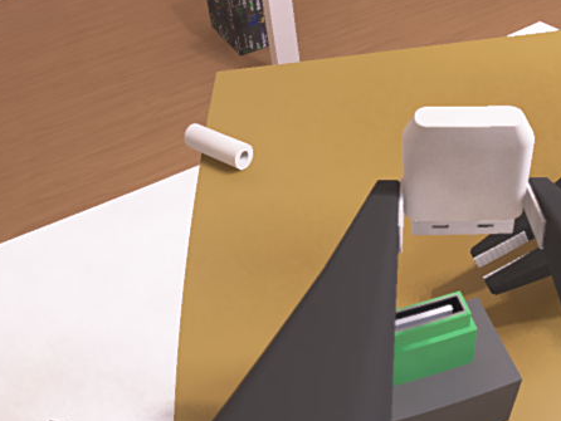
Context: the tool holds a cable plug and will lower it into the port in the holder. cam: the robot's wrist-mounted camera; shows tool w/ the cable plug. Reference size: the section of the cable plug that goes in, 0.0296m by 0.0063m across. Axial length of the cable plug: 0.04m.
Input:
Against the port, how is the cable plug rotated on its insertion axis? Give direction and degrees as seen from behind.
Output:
Clockwise 18°
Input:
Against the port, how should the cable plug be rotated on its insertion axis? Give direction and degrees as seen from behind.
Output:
Anticlockwise 18°
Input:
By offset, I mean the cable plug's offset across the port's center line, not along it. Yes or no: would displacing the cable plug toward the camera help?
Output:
Yes
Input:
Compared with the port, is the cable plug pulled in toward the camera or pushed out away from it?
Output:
Pushed out
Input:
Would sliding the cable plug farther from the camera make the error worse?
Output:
Yes
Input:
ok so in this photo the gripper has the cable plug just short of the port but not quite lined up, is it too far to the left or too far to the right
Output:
too far to the right
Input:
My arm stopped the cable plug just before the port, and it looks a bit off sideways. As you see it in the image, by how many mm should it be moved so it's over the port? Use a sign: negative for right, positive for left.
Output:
+13.0 mm
